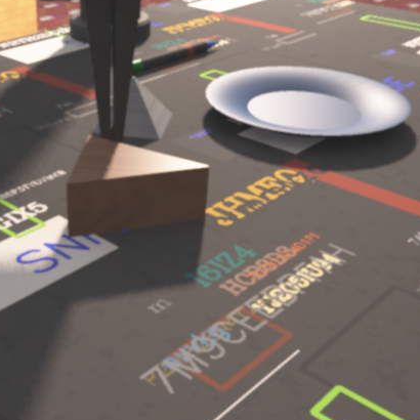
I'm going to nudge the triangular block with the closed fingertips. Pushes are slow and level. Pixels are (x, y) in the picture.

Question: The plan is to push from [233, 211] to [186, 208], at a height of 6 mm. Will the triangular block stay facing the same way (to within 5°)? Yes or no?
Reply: Yes

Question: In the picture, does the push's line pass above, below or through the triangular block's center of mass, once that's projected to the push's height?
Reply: Through it

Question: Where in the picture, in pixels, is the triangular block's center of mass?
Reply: [121, 186]

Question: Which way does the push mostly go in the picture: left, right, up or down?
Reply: left
